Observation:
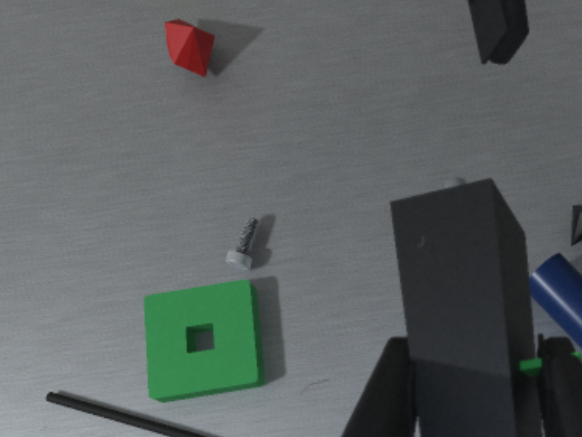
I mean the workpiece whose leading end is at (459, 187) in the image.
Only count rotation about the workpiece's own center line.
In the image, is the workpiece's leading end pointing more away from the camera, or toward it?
Away
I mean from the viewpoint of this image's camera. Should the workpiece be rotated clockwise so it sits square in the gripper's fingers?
Yes
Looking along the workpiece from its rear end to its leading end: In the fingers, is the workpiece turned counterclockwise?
Yes
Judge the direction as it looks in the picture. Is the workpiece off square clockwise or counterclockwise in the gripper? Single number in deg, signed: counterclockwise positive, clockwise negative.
16
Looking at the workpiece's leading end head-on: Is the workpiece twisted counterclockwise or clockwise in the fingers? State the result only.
Clockwise
